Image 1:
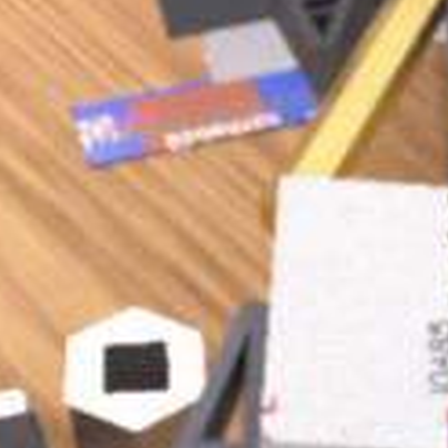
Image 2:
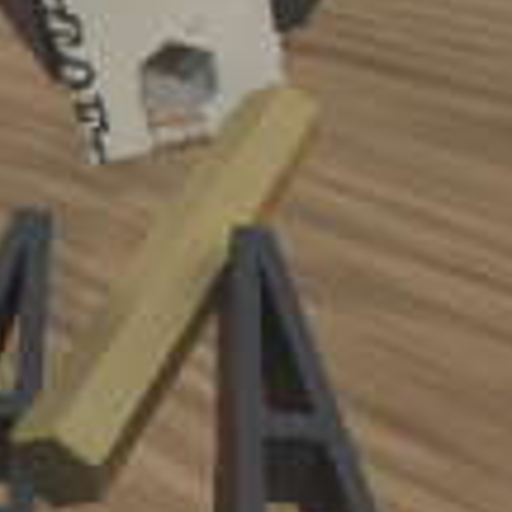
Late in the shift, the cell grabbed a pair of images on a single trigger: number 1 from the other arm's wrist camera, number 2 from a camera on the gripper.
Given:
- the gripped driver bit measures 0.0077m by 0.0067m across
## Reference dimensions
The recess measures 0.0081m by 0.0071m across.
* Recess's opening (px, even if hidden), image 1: [361, 254]
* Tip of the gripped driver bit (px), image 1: [284, 224]
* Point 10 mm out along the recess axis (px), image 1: [363, 184]
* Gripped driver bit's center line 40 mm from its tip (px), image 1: [414, 12]
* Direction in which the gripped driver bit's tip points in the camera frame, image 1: [-0.41, 0.72, -0.56]
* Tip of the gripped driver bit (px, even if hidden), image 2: [282, 116]
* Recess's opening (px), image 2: [178, 79]
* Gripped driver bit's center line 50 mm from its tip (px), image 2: [58, 464]
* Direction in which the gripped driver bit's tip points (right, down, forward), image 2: [0.41, -0.53, 0.74]
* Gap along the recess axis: 6 mm
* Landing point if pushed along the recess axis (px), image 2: [278, 90]
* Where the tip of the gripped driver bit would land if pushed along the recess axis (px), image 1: [281, 266]

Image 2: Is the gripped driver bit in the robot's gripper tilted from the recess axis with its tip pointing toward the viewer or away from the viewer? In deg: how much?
Toward, 4.3°

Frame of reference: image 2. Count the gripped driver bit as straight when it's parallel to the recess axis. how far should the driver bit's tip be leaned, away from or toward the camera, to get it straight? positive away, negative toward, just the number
+4.3°

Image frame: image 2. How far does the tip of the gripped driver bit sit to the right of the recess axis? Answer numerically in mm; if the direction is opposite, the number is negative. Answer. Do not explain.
+9

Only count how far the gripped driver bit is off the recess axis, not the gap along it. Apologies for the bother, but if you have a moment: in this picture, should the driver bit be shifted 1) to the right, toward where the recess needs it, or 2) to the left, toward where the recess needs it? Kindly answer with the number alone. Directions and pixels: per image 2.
2

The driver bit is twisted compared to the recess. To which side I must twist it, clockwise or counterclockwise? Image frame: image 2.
Counterclockwise

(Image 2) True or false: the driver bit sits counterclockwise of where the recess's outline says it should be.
False.

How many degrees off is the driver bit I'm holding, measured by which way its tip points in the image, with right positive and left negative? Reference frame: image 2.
21.5°

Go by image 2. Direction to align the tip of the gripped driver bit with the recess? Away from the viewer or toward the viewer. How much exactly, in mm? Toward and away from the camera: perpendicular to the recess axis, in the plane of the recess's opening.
Toward, 2 mm

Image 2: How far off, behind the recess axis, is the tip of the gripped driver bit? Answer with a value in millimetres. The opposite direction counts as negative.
+2

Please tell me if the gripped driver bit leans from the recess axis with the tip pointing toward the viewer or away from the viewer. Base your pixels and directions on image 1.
Toward

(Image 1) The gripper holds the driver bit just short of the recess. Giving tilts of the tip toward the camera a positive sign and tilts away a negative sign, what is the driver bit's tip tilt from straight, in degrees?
+2.4°
